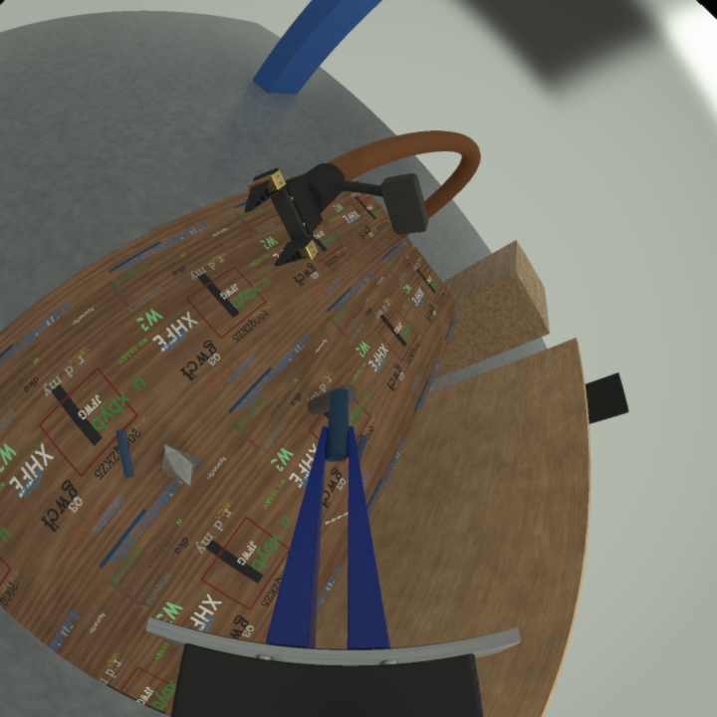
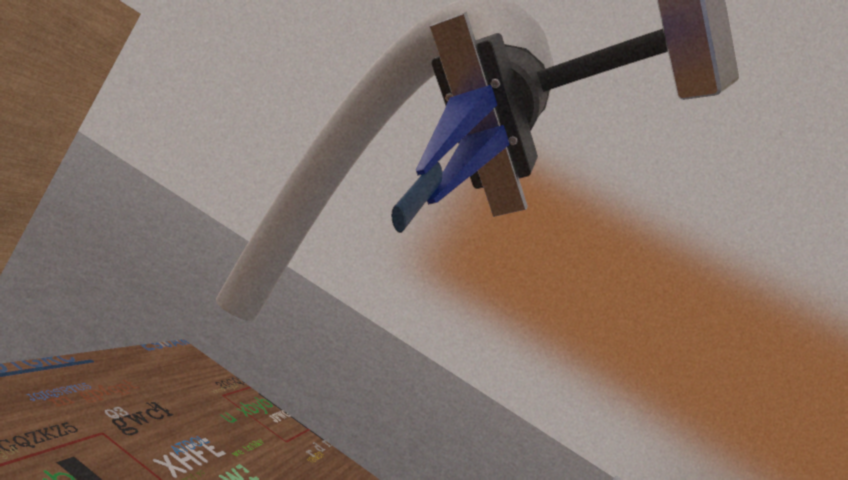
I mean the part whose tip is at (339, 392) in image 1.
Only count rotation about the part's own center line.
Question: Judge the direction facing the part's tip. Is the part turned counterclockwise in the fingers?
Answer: no
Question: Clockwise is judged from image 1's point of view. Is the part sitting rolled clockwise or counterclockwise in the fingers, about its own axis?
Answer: counterclockwise
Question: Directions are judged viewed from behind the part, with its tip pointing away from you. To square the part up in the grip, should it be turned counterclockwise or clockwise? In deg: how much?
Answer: clockwise, 15.5 deg
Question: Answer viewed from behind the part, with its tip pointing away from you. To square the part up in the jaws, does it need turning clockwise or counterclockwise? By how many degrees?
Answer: clockwise, 15.5 deg
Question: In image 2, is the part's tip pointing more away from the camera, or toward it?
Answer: toward
